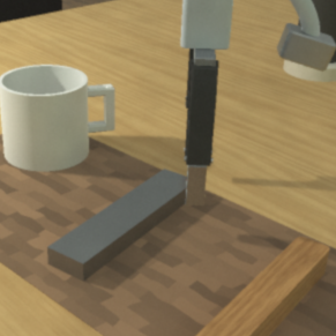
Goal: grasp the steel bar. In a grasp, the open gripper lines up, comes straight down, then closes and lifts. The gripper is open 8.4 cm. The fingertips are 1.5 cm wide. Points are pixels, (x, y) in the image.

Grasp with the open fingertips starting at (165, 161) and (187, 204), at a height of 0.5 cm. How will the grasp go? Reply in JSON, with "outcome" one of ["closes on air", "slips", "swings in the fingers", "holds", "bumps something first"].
{"outcome": "slips"}
